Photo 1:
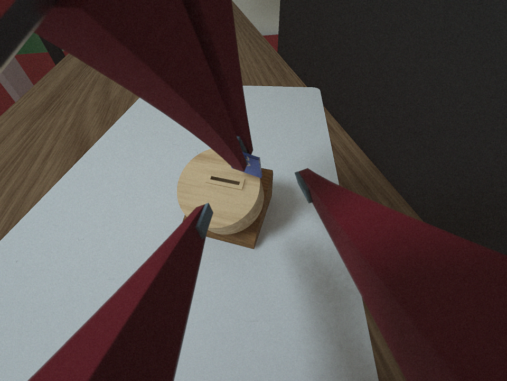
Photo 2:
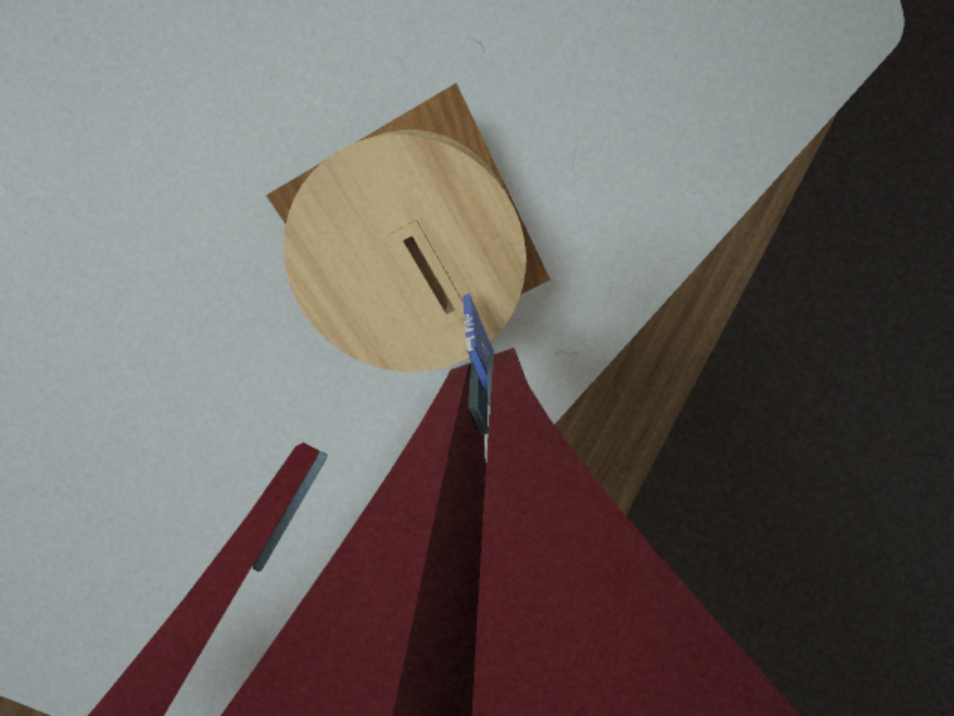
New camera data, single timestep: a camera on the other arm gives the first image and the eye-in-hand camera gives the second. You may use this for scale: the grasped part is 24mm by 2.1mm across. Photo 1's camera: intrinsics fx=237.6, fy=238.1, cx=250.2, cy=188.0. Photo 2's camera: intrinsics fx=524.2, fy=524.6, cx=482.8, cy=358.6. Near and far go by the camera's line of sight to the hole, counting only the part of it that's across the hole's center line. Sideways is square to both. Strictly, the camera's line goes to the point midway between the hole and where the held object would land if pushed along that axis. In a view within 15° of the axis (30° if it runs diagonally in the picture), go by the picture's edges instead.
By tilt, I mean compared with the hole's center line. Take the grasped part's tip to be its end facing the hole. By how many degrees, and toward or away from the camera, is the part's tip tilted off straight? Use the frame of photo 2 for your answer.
3 degrees, toward the camera.
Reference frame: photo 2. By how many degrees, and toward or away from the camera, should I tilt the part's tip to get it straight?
3 degrees, away from the camera.
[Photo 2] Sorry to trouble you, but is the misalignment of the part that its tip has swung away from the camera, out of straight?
No
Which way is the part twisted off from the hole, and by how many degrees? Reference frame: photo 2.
Clockwise, 7°
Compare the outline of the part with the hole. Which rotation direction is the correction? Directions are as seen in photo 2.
Counterclockwise
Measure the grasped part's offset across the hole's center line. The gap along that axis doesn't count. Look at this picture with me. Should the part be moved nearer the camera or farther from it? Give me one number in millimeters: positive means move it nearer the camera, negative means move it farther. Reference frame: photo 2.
+12.3 mm
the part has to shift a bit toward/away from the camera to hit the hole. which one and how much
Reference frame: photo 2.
toward, 12.3 mm
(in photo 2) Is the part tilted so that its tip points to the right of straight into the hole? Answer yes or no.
no
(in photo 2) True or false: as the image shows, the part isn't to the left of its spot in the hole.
True
